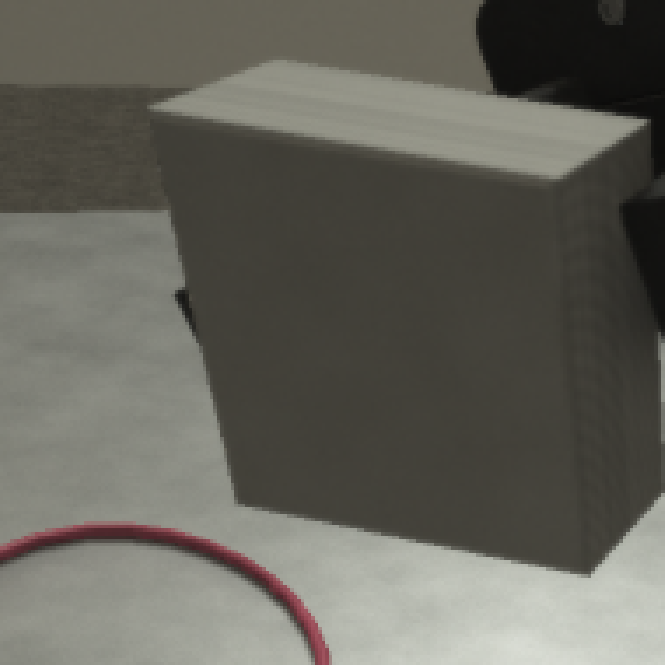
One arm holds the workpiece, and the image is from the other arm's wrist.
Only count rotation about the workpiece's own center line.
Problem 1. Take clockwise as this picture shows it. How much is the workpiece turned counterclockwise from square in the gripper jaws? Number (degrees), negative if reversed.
-18.6
